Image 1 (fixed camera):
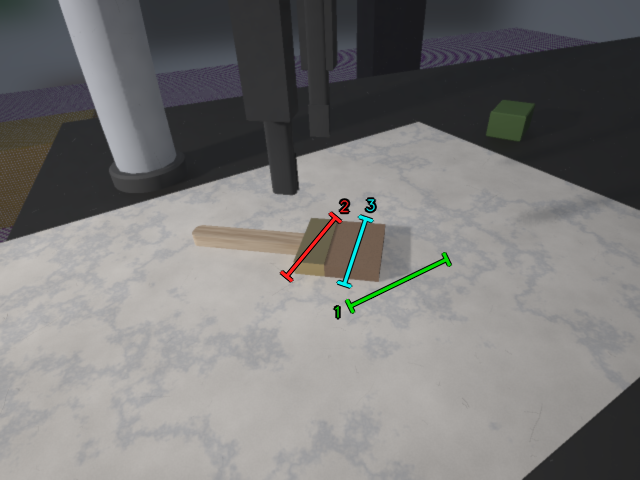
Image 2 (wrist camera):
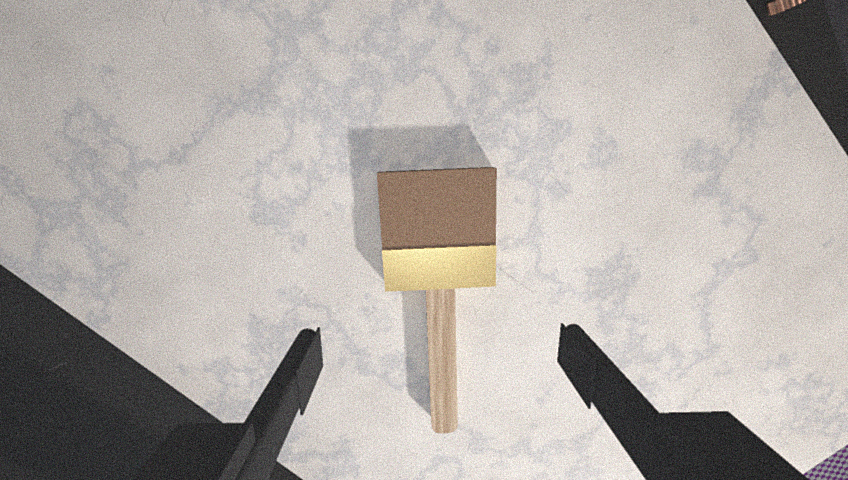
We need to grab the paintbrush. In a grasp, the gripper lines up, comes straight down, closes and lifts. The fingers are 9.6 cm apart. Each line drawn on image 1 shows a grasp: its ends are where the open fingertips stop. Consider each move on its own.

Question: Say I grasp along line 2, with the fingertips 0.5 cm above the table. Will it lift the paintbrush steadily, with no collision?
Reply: Yes

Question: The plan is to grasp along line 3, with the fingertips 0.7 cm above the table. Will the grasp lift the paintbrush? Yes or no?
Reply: Yes
